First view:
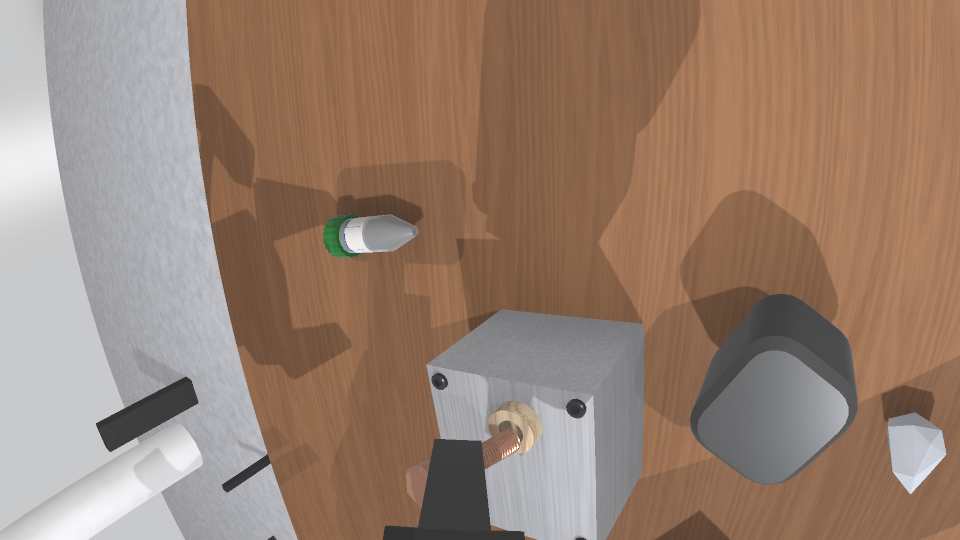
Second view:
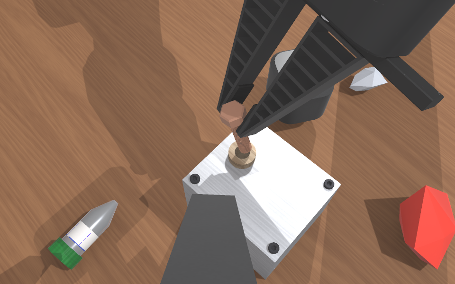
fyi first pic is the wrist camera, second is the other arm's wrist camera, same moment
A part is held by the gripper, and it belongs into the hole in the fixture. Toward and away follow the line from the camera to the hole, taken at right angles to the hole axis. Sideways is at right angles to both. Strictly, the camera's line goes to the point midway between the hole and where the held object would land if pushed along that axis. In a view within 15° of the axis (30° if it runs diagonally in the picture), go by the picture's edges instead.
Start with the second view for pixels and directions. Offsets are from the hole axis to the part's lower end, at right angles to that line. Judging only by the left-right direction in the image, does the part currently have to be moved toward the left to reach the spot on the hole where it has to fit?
Yes
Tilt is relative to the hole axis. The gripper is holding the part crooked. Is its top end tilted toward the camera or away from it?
away
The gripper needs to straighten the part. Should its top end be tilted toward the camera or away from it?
toward
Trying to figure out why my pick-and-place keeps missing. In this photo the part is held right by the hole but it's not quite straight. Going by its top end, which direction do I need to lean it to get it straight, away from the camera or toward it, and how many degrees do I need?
Toward the camera, 2°
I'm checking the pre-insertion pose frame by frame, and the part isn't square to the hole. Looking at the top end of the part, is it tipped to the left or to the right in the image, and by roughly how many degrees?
To the left, about 14°
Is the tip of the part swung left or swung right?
It's swung right.
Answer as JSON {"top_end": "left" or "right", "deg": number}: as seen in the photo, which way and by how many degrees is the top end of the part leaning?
{"top_end": "left", "deg": 14}
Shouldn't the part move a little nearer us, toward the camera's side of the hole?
Yes
